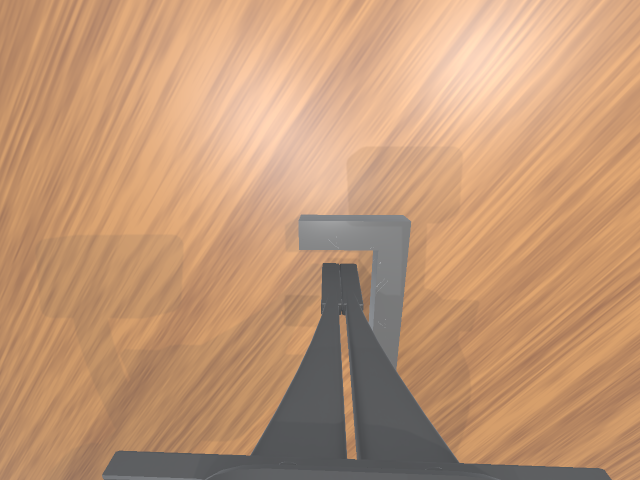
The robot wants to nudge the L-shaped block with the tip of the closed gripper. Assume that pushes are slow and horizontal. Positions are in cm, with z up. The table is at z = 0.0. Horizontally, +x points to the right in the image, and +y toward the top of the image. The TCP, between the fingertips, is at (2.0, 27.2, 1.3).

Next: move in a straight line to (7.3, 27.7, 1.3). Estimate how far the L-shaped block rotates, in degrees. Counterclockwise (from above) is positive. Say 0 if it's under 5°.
-28

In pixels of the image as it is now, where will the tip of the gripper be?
(427, 261)

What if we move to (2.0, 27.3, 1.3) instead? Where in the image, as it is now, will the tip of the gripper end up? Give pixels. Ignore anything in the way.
(339, 266)
